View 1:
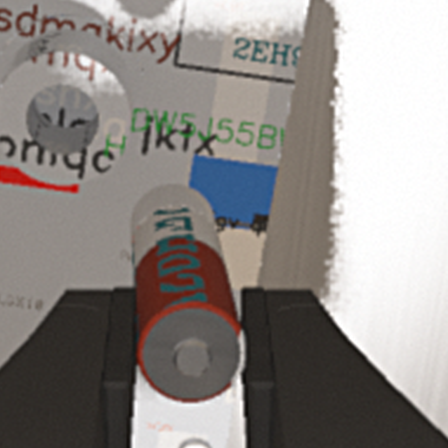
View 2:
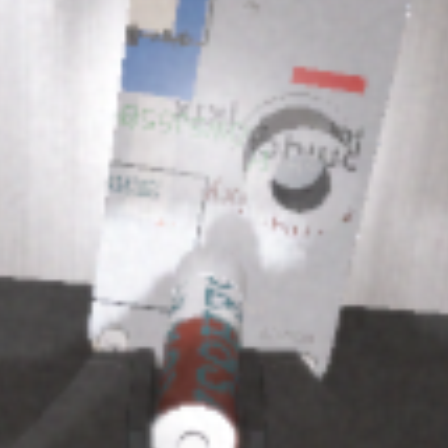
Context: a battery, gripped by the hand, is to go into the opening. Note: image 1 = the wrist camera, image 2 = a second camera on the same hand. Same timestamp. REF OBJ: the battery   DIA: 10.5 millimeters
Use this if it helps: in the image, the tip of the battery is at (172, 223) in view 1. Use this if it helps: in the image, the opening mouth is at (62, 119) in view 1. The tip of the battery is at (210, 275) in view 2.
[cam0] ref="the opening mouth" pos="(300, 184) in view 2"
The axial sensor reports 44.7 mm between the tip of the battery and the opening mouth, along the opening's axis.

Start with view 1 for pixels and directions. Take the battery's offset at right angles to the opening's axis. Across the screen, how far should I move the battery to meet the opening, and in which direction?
16.5 mm to the left
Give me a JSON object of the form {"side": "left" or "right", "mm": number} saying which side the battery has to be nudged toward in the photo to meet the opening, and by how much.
{"side": "left", "mm": 16.5}
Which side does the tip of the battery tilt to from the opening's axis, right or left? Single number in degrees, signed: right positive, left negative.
-1.7
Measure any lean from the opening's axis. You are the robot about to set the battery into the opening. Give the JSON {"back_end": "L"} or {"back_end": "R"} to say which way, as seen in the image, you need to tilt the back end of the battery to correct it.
{"back_end": "L"}
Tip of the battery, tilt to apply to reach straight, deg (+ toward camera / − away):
4.2°
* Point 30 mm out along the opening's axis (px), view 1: (47, 184)
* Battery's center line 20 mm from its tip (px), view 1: (180, 274)
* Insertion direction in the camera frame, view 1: [-0.01, -0.40, 0.91]
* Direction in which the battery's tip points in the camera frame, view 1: [-0.05, -0.34, 0.94]
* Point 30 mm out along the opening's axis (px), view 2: (312, 242)
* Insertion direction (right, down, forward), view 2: [0.01, -0.45, 0.89]
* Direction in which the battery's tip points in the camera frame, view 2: [0.05, -0.51, 0.86]
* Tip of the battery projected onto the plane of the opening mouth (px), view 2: (211, 182)
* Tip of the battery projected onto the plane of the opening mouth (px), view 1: (171, 121)
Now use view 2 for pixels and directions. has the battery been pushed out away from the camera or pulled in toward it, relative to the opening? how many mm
pulled in toward the camera, 2.2 mm
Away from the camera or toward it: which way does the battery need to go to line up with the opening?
away
